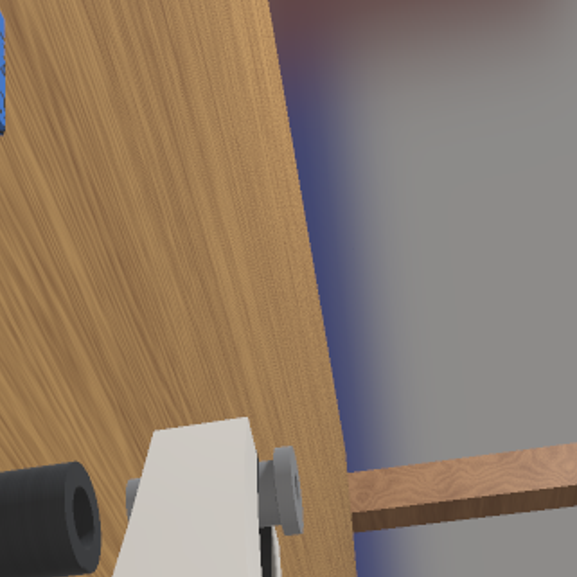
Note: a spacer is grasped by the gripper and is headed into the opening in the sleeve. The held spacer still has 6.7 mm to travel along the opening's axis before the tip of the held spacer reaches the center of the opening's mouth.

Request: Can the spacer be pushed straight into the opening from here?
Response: Yes. It's lined up and straight, so push it straight in.
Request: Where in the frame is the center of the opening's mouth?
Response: (83, 517)
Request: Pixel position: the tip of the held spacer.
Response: (134, 510)
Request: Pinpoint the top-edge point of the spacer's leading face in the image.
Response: (130, 479)
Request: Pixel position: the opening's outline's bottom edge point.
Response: (88, 549)
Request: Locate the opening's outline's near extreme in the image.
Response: (73, 518)
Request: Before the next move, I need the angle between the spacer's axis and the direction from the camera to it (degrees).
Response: 76°
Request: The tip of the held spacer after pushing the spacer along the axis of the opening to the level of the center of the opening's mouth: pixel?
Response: (83, 517)
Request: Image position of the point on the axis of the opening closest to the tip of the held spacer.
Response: (134, 511)
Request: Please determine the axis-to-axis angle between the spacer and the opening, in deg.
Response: 0°
